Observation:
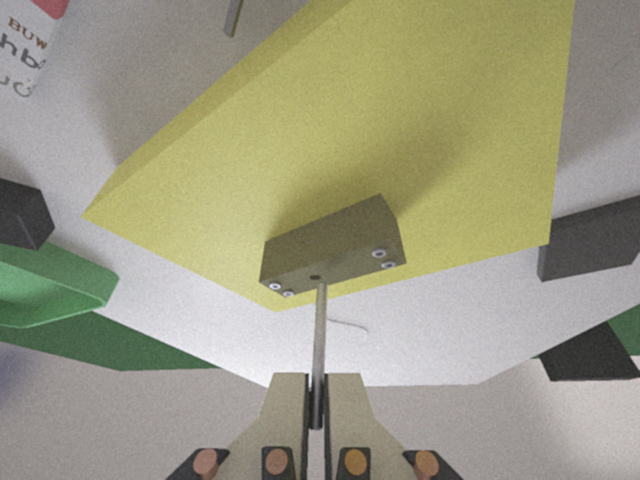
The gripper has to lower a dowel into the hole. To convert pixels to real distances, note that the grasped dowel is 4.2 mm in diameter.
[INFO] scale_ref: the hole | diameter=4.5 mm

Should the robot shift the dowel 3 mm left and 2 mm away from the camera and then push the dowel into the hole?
No. Tilt the dowel's back end 3° right, pivoting on its tip. Then make that move, and push it straight in.

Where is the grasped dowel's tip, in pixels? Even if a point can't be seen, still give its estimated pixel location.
[322, 283]

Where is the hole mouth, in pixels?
[315, 277]

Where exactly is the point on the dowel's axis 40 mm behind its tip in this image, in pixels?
[316, 406]

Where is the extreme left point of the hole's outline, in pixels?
[309, 277]

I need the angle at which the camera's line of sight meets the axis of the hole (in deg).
62°

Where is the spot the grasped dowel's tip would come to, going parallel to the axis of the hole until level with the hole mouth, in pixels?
[322, 274]

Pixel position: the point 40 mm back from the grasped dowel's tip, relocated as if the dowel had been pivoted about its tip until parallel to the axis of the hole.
[323, 407]
